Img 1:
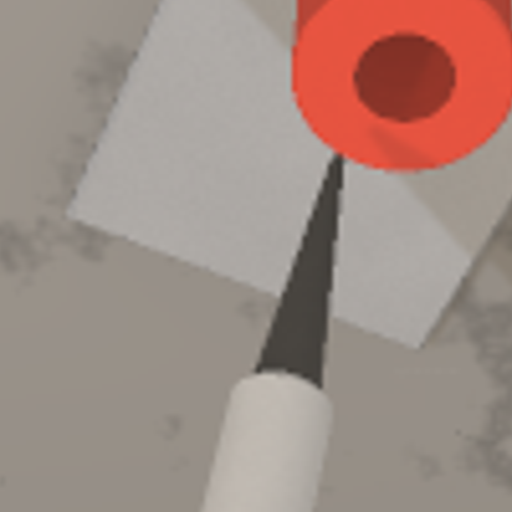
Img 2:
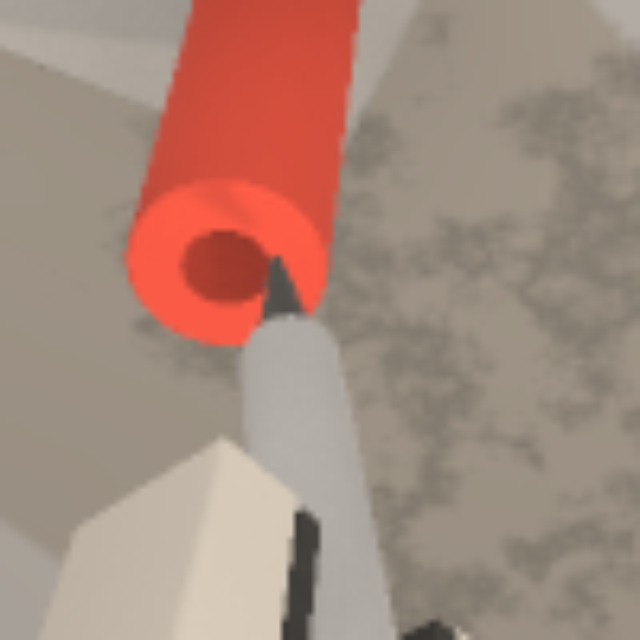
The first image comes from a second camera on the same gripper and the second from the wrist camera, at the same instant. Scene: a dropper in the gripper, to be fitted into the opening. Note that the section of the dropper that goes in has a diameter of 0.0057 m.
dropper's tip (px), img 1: (338, 158)
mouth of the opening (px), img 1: (404, 78)
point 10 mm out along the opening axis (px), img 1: (405, 139)
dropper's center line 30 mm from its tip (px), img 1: (270, 457)
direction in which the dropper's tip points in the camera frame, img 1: [0.20, -0.79, 0.58]
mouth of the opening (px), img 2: (225, 267)
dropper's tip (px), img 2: (276, 261)
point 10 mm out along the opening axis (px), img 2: (213, 334)
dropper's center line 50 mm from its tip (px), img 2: (308, 499)
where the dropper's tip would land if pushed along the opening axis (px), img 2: (281, 227)
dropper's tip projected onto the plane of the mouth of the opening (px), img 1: (339, 126)
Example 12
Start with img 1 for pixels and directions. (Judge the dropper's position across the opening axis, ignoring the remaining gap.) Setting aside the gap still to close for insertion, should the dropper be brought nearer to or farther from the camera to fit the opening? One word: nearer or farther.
nearer
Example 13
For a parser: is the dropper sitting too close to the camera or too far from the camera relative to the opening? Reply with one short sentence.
It is too far from the camera.
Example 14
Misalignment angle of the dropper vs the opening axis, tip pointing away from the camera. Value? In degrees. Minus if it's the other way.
-18
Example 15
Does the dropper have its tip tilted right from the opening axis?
yes
